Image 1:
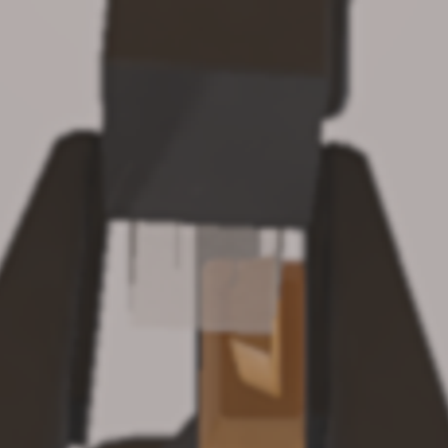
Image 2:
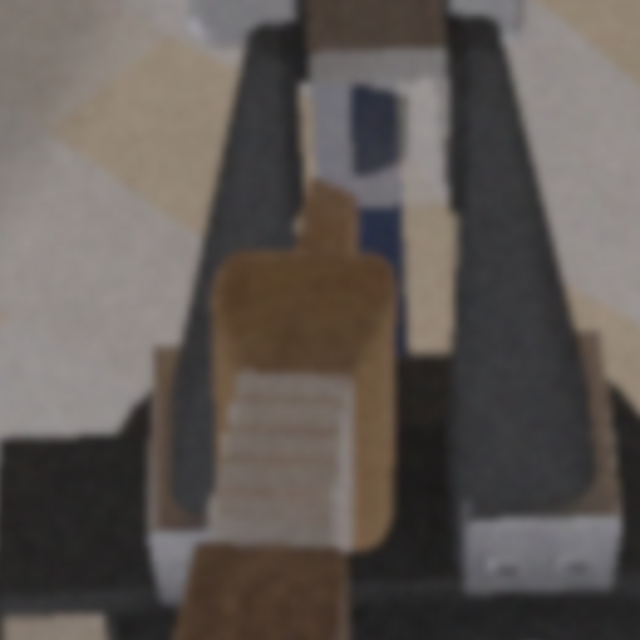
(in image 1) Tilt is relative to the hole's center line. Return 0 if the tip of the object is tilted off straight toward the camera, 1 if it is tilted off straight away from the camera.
0
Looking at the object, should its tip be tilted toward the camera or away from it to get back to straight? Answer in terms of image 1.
away
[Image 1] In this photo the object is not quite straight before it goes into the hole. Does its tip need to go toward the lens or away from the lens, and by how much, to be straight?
Away from the lens, 13°
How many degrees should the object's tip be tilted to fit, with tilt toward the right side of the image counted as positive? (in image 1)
5°
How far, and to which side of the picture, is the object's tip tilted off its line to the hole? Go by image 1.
5° to the left
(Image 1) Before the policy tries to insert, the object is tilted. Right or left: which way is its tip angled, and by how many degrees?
Left, 5 degrees
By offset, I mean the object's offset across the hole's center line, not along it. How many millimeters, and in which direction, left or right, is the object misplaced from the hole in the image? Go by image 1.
4 mm, right
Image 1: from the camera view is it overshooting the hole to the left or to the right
to the right
